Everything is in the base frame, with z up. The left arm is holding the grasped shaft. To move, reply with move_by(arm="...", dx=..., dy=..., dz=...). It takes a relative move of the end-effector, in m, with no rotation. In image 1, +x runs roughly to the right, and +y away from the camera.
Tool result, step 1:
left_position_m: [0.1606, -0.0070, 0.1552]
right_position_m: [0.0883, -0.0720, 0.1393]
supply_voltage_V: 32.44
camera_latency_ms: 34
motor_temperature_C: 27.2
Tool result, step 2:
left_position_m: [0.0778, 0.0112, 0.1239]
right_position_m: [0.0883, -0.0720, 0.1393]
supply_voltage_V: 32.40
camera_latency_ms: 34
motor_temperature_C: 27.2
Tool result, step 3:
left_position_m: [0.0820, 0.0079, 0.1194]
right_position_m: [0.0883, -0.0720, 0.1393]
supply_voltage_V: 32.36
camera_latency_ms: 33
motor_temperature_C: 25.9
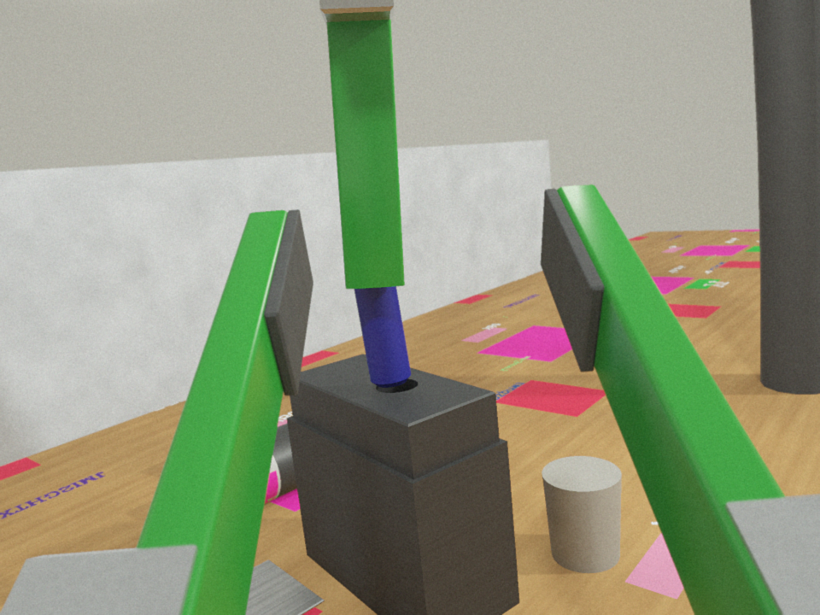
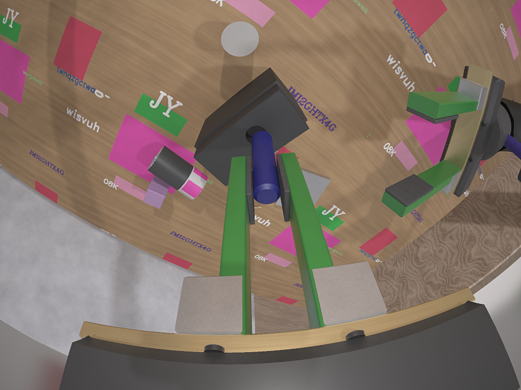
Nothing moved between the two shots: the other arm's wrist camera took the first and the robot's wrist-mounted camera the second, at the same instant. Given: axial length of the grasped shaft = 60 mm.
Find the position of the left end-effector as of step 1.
[0.1606, -0.0070, 0.1552]
